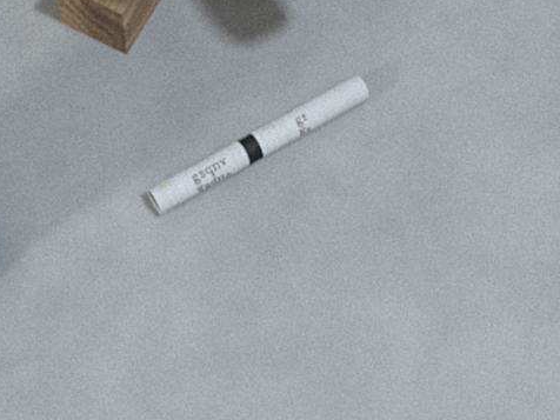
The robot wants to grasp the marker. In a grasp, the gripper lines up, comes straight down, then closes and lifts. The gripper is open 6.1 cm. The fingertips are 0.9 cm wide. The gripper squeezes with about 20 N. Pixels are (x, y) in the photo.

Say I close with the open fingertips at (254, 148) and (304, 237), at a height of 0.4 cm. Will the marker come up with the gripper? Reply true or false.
false
